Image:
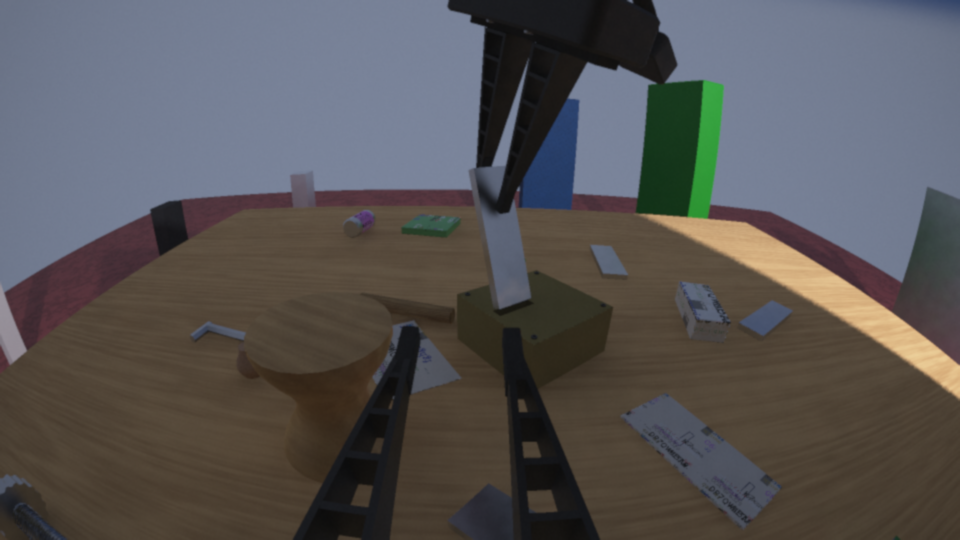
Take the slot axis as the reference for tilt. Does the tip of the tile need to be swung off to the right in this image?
No.
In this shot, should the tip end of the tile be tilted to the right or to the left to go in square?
It should be tilted to the left.
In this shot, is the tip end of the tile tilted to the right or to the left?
It's tilted to the right.
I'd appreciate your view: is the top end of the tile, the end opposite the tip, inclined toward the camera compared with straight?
No
